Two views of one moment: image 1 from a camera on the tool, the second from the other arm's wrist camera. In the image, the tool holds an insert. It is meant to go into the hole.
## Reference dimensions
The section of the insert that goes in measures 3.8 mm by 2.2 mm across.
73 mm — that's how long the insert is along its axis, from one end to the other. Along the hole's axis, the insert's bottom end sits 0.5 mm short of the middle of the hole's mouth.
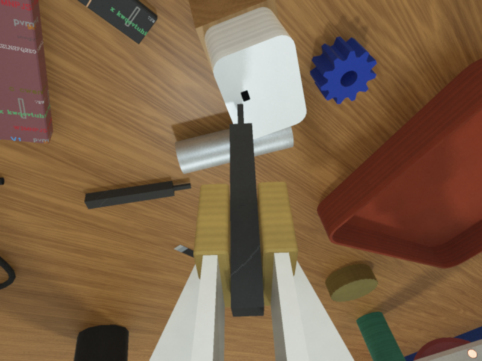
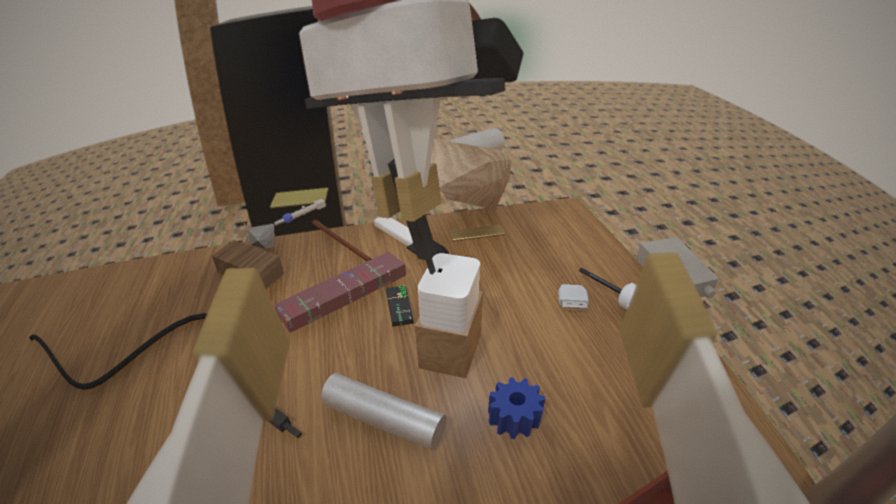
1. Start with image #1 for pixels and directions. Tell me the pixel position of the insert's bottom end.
(240,107)
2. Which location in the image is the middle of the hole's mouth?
(245,96)
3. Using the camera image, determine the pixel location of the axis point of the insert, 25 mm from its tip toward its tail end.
(242,158)
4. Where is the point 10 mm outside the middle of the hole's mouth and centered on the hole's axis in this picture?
(251,111)
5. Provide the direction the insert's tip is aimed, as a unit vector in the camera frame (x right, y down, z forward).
[-0.02, -0.80, 0.60]
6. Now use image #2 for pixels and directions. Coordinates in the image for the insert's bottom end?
(432,272)
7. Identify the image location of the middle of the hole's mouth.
(440,270)
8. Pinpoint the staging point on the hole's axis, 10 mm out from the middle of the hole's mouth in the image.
(439,256)
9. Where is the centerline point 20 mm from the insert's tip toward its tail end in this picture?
(424,245)
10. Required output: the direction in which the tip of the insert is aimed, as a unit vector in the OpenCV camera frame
[0.22, 0.79, 0.57]
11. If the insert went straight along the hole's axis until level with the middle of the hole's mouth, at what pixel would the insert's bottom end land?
(432,273)
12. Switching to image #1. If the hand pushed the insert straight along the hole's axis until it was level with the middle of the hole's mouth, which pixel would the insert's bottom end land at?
(240,106)
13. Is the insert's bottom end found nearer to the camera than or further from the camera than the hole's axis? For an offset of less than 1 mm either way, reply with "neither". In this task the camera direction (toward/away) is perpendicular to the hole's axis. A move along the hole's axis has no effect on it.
further
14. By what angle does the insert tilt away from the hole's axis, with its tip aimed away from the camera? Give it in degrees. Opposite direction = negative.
-4
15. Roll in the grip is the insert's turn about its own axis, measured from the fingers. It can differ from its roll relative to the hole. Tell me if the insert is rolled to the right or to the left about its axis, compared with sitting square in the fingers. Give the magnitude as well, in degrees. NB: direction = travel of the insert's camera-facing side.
1° left
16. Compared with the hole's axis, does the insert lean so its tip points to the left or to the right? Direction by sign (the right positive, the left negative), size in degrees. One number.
11
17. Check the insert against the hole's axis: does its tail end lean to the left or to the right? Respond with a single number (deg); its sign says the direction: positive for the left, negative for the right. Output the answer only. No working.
11
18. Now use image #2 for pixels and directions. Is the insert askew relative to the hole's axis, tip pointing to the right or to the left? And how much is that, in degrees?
12° right
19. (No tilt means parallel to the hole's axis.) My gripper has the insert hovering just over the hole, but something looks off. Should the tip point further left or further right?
Further left.
